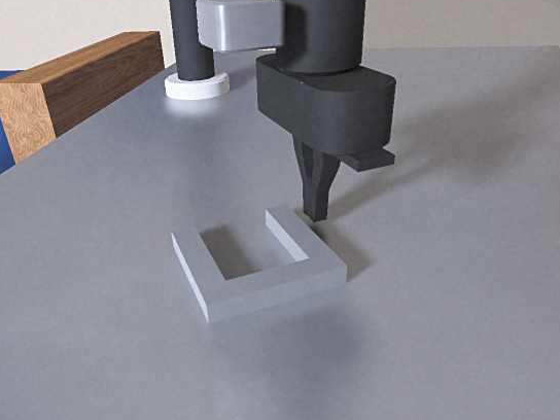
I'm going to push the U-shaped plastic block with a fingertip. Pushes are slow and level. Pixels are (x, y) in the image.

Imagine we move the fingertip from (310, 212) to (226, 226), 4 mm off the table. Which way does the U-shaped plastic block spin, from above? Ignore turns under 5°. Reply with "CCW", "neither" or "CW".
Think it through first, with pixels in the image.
In the image, it goes mostly left.
The center of mass is at (257, 262).
The push's line passes above the center of mass.
Pushing left, above the center of mass, turns it counterclockwise.
Answer: CCW
